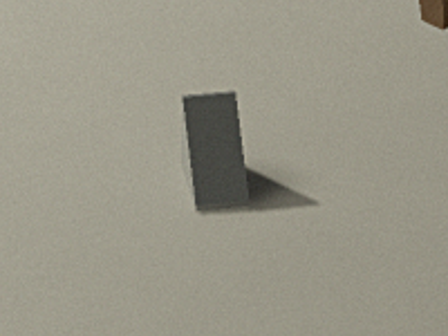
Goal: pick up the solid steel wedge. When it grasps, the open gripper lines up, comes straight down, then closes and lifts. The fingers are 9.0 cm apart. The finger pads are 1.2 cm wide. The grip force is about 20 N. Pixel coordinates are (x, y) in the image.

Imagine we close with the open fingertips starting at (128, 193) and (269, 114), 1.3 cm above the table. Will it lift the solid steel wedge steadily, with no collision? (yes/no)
yes
